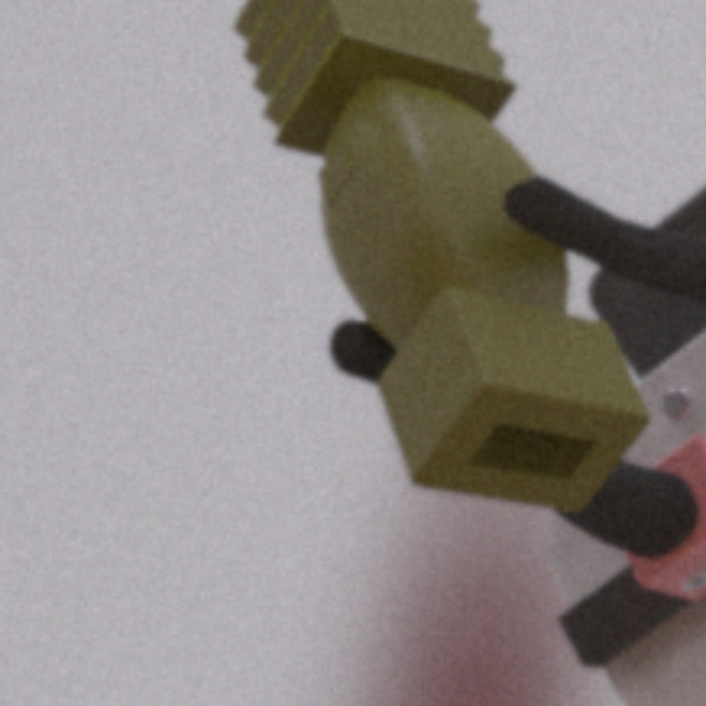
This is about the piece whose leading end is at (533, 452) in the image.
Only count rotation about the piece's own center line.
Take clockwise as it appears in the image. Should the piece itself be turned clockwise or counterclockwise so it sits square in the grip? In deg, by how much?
Clockwise, 21 degrees
